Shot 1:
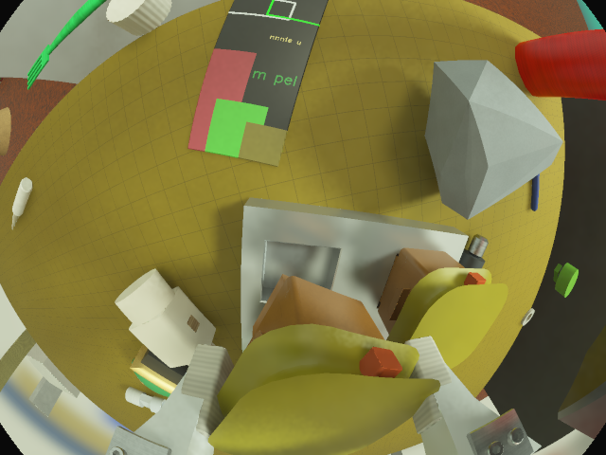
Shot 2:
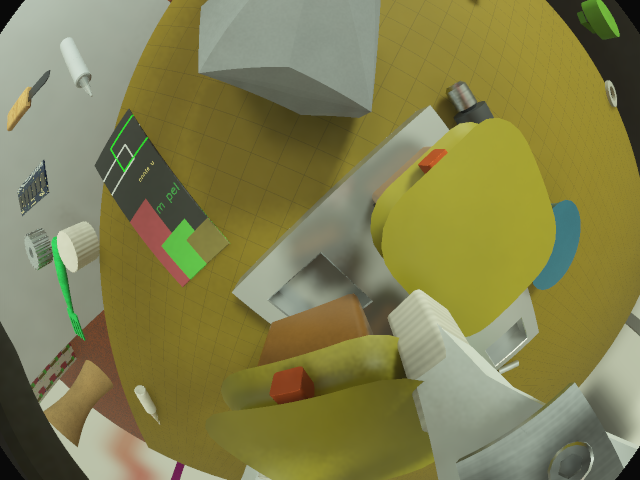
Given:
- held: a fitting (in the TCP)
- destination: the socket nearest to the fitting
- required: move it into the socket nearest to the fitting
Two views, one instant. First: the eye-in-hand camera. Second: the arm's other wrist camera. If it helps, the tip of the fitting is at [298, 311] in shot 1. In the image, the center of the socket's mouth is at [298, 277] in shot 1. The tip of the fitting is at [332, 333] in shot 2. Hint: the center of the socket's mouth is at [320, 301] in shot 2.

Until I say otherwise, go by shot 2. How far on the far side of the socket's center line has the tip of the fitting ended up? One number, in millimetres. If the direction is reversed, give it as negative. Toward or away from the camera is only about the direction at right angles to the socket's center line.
6
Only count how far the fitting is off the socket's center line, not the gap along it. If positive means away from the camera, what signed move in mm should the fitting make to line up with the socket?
-6 mm
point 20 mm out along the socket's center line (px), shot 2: [320, 328]
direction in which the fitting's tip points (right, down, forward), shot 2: [0.01, -0.24, 0.97]
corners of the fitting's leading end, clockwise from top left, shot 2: [286, 318], [352, 293], [374, 344], [315, 364]
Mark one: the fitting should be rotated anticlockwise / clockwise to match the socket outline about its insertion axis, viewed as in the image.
anticlockwise
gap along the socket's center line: 17 mm
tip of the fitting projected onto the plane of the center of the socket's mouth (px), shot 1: [296, 289]
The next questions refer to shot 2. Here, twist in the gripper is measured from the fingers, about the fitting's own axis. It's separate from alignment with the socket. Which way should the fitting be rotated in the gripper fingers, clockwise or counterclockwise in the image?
Counterclockwise
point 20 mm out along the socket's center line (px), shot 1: [301, 303]
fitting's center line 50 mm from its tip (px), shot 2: [338, 435]
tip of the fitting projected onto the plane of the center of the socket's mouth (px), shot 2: [330, 310]
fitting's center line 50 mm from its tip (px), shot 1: [318, 413]
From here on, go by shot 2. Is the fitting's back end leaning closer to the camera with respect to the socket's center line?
yes
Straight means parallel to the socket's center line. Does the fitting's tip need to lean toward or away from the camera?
It needs to lean toward the camera.
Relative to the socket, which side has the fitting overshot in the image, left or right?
Right
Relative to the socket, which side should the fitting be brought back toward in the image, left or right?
Left
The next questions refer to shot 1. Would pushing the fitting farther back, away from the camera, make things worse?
Yes
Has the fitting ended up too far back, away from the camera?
Yes
